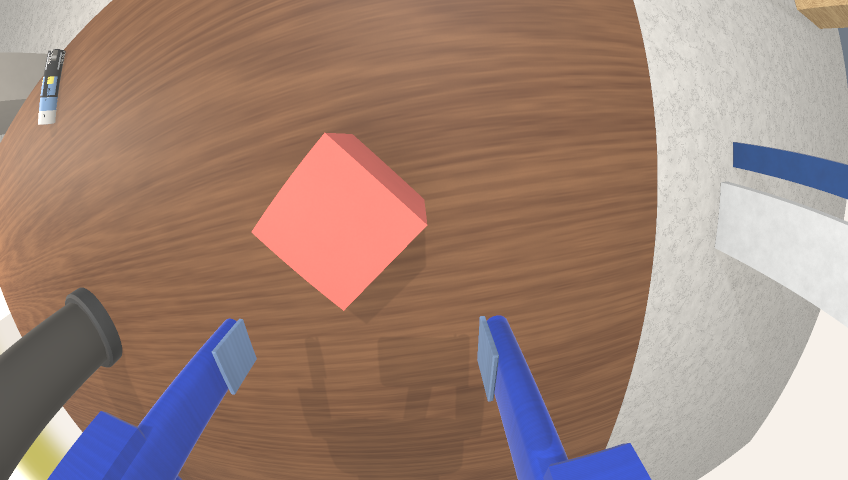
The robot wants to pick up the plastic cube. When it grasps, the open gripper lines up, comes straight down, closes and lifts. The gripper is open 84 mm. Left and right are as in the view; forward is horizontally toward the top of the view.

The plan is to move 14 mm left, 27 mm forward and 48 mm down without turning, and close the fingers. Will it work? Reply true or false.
true

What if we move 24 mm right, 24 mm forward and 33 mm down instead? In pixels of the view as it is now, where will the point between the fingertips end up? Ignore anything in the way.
(423, 245)
